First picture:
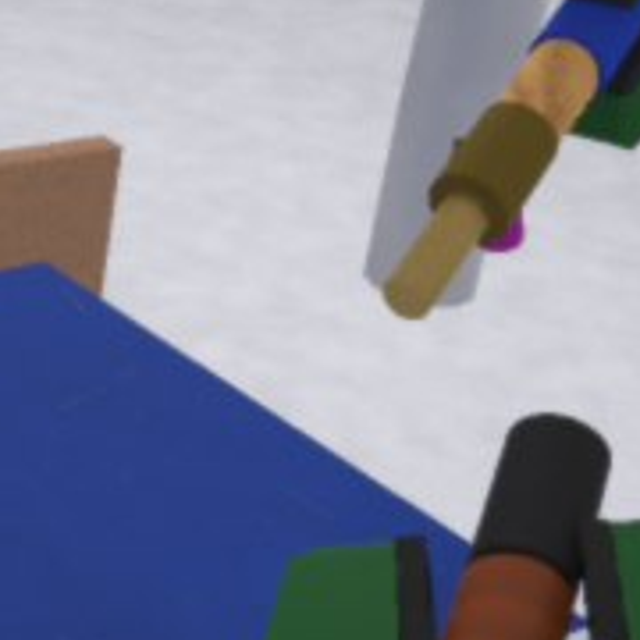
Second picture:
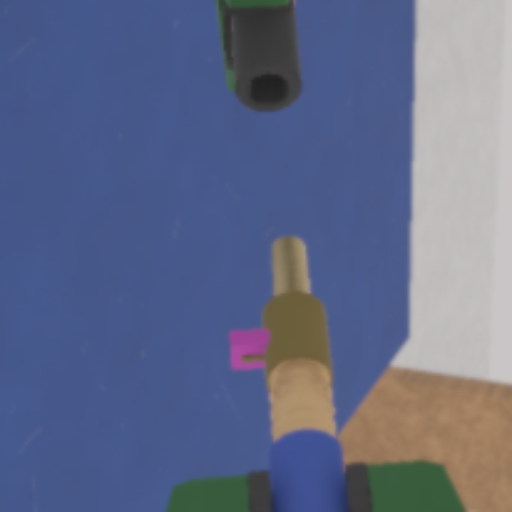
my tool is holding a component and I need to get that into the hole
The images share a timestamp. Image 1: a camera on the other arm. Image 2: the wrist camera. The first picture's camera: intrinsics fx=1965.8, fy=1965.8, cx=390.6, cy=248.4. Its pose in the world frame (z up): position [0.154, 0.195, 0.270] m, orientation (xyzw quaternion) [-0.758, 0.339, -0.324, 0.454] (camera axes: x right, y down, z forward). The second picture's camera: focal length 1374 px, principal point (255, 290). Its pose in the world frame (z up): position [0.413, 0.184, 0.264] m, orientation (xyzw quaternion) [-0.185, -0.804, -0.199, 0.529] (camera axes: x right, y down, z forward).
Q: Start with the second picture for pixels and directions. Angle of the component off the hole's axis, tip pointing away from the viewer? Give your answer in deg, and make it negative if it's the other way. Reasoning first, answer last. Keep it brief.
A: If it were straight, the component would be seen about 50° from end-on
It's seen about 39° from end-on
Its rear end leans 50 - 39 = 11° toward the viewer, so its tip points away from the viewer
Answer: 11
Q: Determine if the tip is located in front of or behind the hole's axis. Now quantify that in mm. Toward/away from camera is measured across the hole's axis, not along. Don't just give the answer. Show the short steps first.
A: The second picture: tip at (288, 248), hole at (268, 90)
The first picture: tip at (404, 301), hole at (559, 448)
Let g be the gap along the axis, d the offset away from the second picture's camera, and s the offset to the right in the second picture
s ≈ 1.0 mm
In the second picture it looks 19.3 mm out along the axis: 0.69 g + 0.73 d = 19.3
In the first picture it looks -15.0 mm across the axis (right is positive): -0.98 d - 0.19 s = -15.0
Solving: g = 12.0 mm, d = 15.1 mm
Answer: 15.1 mm behind
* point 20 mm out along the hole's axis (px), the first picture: (609, 271)
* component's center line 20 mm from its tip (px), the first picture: (505, 155)
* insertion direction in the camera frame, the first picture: [-0.27, 0.64, -0.72]
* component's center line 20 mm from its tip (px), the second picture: (298, 362)
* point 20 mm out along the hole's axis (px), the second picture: (277, 216)
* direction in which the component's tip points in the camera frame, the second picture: [-0.04, -0.66, 0.75]
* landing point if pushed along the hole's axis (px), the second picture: (282, 175)
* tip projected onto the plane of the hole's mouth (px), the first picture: (362, 408)
